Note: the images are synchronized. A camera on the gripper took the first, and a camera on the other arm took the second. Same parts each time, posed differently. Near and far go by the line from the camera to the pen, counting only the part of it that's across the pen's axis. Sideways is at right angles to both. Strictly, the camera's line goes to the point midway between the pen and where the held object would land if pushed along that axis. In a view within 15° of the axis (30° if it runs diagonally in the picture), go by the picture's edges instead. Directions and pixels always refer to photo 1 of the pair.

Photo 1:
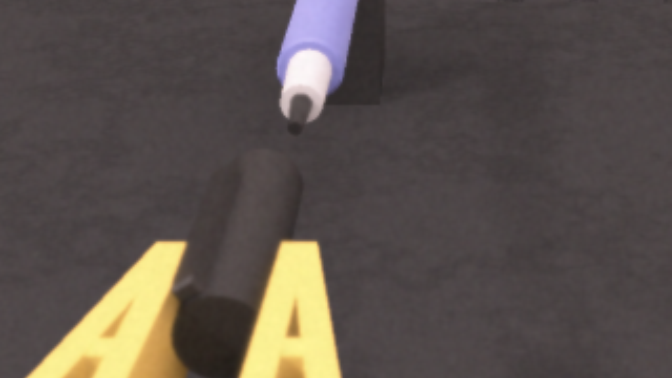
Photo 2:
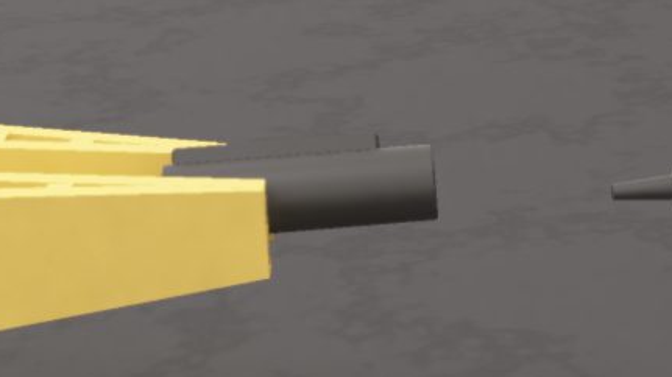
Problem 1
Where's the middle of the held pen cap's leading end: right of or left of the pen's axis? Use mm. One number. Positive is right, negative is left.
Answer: -2.4
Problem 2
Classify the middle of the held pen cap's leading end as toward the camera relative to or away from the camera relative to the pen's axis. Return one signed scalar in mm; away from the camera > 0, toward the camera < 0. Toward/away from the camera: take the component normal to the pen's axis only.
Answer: -2.9
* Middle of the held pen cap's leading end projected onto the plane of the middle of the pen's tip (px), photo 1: (284, 109)

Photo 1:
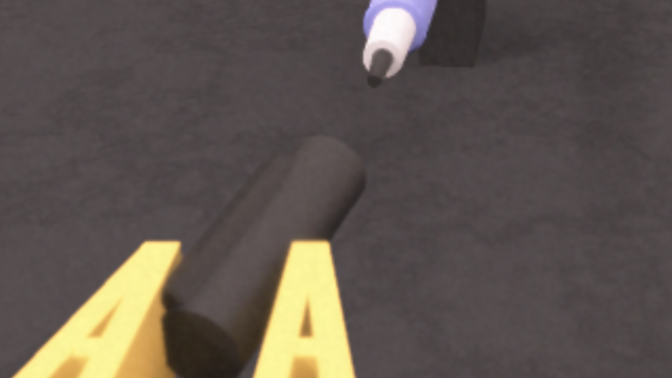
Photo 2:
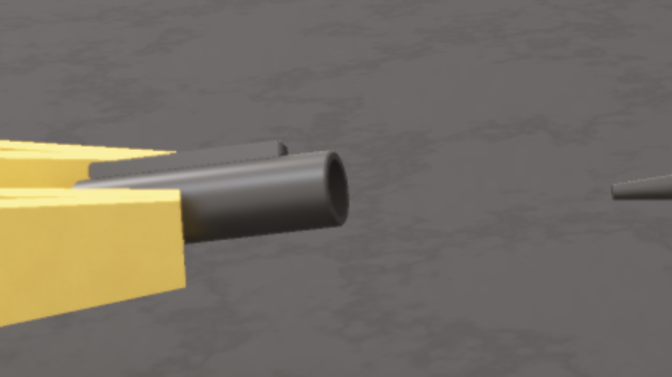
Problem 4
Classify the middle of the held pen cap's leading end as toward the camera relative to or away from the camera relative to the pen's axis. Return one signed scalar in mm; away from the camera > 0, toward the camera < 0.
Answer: -4.2
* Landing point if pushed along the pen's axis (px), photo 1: (374, 58)

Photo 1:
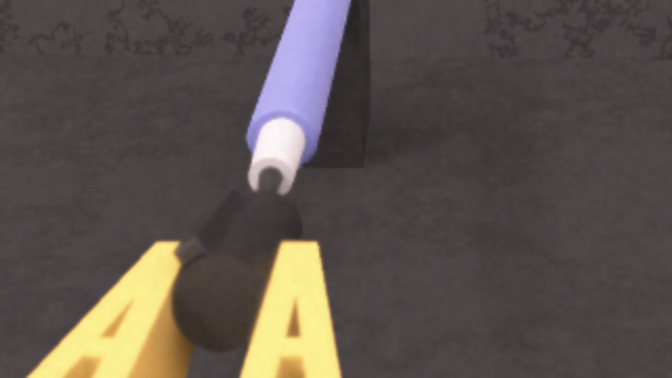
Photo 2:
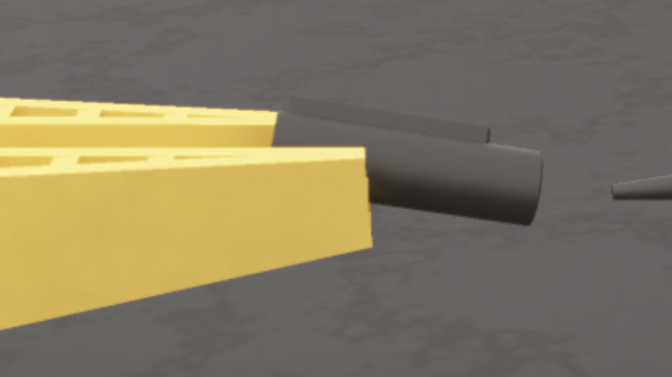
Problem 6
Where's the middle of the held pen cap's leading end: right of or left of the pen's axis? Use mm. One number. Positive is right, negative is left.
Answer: +1.0
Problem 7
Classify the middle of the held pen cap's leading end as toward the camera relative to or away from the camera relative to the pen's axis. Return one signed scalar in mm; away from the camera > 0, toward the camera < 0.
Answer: -2.6
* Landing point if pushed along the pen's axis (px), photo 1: (273, 192)

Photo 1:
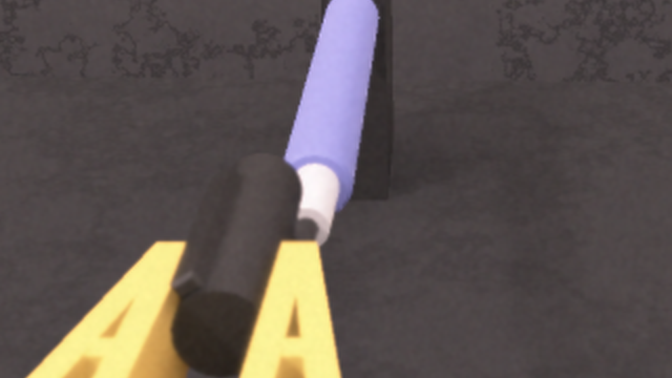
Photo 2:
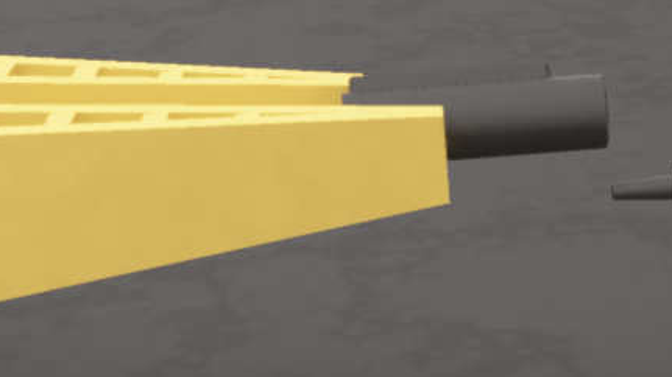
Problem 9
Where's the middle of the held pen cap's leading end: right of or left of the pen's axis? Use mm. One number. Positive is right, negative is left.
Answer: -7.5
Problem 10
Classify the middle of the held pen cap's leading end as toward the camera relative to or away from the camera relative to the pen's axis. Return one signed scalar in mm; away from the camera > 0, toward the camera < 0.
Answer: -10.0
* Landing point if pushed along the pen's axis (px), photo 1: (264, 188)

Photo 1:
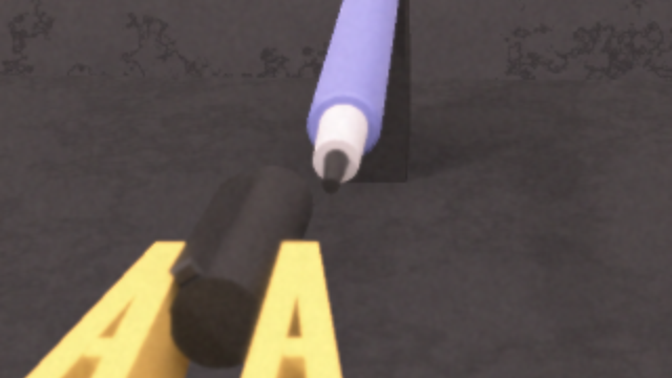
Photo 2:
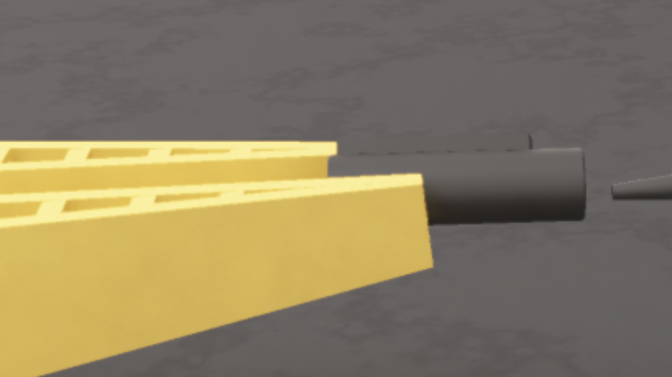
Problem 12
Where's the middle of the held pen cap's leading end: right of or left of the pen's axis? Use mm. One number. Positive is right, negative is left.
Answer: -7.3
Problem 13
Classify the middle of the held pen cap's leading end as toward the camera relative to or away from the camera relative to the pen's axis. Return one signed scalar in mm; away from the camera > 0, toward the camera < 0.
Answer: +3.2
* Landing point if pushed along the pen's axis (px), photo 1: (277, 193)
